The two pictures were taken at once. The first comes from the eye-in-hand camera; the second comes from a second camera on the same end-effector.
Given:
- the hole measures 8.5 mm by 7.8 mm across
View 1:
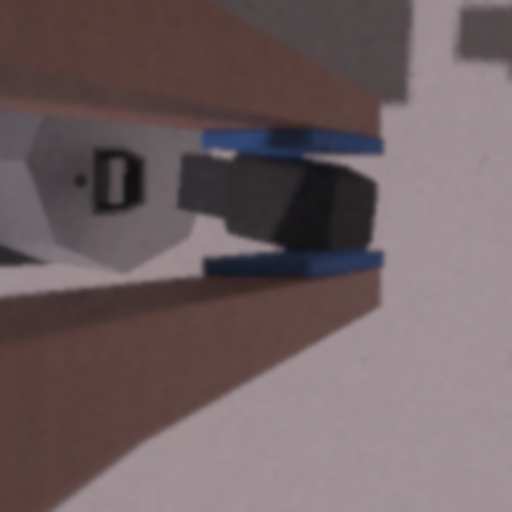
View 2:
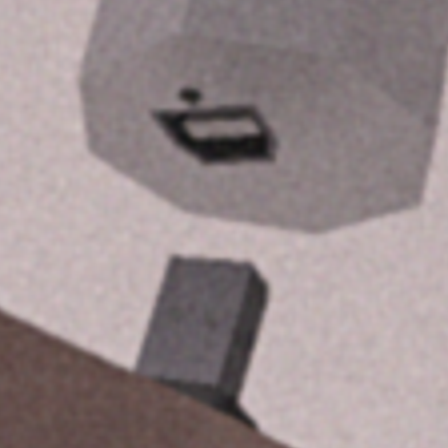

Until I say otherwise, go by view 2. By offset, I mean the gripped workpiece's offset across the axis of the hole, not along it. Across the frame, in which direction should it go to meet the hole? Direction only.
left

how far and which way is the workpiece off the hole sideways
3.0 mm right
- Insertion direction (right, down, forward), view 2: [0.16, -0.94, 0.29]
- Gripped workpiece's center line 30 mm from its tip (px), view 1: x=347, y=213
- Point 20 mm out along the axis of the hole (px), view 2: x=176, y=344
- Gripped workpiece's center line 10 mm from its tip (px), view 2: x=195, y=381
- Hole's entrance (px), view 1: x=120, y=180
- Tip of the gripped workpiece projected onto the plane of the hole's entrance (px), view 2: x=248, y=169
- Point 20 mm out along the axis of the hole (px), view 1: x=208, y=186
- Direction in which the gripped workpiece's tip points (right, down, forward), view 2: [0.25, -0.93, 0.26]
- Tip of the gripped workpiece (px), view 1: x=197, y=181

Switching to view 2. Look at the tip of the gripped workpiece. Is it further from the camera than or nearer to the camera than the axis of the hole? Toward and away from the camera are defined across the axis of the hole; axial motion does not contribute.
Further

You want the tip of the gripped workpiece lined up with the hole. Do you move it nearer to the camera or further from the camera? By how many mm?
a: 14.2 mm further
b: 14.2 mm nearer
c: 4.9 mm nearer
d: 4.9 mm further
c
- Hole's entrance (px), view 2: x=220, y=136
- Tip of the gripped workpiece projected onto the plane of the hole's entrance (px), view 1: x=151, y=178
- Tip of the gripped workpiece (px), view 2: x=226, y=276

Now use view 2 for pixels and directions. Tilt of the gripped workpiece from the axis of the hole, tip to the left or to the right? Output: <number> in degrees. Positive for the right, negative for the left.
5
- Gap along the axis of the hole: 10.8 mm

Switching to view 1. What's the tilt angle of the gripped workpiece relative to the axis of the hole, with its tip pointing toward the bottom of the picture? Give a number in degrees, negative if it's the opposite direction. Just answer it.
-6

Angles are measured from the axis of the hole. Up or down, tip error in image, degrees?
Up 6°
